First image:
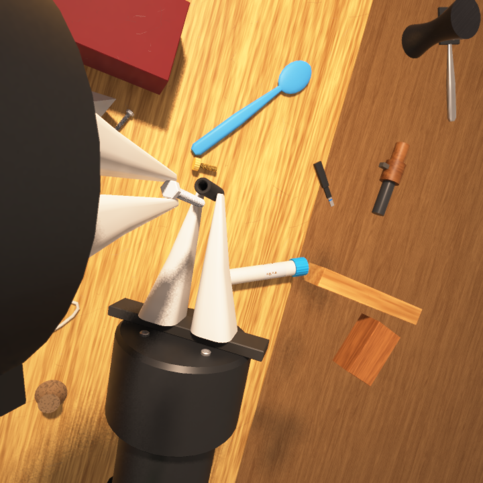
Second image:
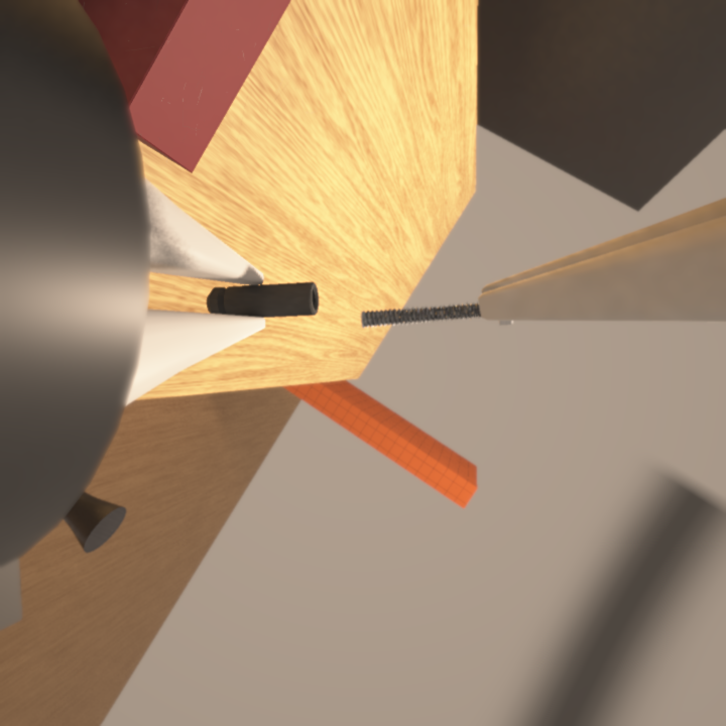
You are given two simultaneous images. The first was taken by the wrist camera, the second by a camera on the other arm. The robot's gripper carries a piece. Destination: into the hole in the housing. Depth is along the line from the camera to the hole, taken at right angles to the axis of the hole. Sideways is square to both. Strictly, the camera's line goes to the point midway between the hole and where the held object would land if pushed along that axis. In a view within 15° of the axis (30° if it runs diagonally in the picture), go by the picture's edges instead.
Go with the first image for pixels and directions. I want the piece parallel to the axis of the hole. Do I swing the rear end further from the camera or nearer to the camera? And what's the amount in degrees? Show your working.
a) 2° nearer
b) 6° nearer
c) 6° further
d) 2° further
Tip at x=200, y=203
30 mm back along its center line: x=171, y=190
If it were straight, that would be at x=174, y=192
The difference has a component of 3.2 px further from the camera
At about 2.61 px/mm, that's 3.2 / 2.61 = 1.2 mm
Its rear end leans asin(1.2 / 30) = 2° that way, so its tip points nearer to the camera
Final answer: a

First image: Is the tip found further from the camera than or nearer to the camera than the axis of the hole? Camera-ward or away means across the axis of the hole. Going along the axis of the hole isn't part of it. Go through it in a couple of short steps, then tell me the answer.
The first image: tip at x=200, y=203, hole at x=202, y=185
The second image: tip at x=362, y=319, hole at x=315, y=298
Let g be the gap along the axis, d the offset away from the first image's camera, and s the offset downward in the first image
s ≈ 7.3 mm
In the first image it looks -3.1 mm out along the axis: 0.35 g + 0.93 d - 0.05 s = -3.1
In the second image it looks 10.1 mm out along the axis: 0.97 g + 0.08 d - 0.25 s = 10.1
Solving: g = 12.9 mm, d = -7.8 mm
Final answer: Nearer

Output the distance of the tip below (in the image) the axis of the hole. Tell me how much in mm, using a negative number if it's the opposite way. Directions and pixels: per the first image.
7.3
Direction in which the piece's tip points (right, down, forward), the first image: [0.24, 0.06, 0.97]
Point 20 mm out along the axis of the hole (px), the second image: x=397, y=294
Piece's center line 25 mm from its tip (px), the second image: x=476, y=310
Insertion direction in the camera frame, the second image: [-0.98, 0.03, 0.19]
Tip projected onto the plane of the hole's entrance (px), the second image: x=305, y=321
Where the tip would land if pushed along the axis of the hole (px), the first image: x=209, y=206

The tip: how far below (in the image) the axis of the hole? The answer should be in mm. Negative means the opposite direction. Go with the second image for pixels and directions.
5.3

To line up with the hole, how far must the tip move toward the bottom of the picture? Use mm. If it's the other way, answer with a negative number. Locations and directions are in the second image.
-5.3
